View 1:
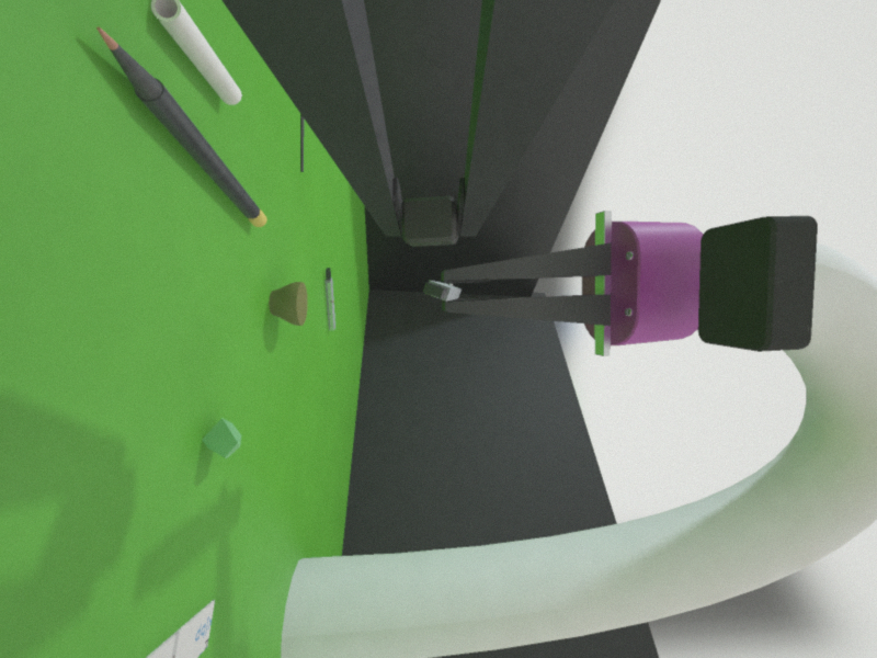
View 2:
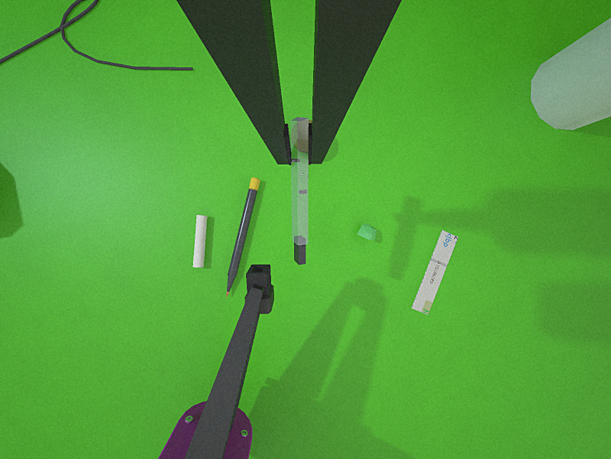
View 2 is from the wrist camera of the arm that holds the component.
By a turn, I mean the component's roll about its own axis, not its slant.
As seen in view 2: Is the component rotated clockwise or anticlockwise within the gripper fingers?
Anticlockwise

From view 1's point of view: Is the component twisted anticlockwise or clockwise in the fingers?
Clockwise

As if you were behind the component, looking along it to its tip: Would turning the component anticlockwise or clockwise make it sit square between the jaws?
Clockwise

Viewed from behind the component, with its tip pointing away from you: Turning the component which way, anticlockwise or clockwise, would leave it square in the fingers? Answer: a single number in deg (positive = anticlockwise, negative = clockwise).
-22
